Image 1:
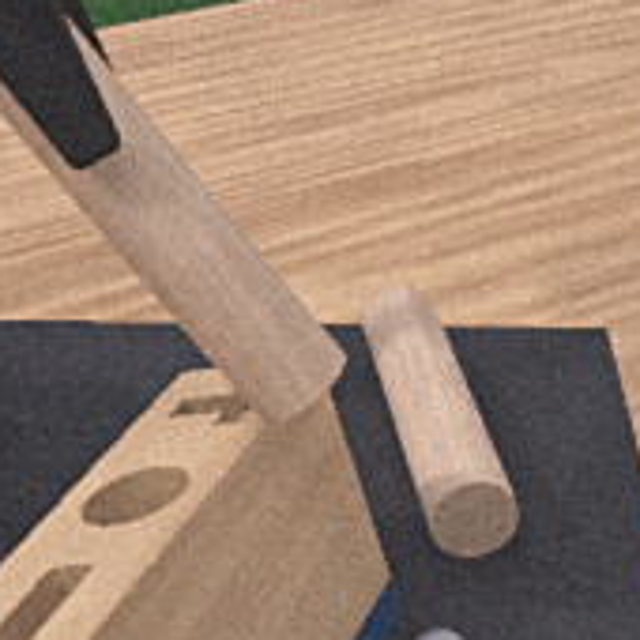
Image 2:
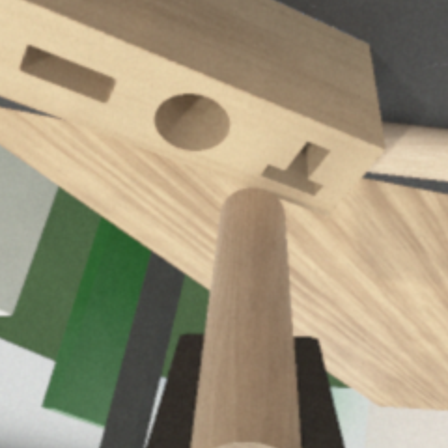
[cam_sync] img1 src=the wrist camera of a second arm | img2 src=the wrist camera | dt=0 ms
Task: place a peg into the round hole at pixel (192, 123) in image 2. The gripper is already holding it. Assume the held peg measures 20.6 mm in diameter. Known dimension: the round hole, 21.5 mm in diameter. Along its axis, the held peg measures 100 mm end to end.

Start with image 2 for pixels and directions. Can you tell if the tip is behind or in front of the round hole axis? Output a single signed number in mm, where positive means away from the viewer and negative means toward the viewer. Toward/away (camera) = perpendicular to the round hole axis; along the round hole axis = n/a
33.2
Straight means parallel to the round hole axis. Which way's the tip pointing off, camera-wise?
Away from the camera.
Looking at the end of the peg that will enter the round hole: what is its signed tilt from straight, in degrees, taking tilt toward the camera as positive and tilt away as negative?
-20.6°
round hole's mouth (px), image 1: (135, 495)
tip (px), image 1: (303, 387)
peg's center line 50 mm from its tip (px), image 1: (138, 190)
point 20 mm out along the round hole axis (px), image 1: (99, 400)
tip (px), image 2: (252, 217)
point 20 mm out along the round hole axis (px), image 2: (184, 173)
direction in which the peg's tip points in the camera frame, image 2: [0.00, -0.38, 0.92]
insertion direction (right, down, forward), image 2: [0.02, -0.68, 0.73]
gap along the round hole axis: 3.8 mm
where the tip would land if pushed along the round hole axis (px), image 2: (253, 208)
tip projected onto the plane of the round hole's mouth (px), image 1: (309, 404)
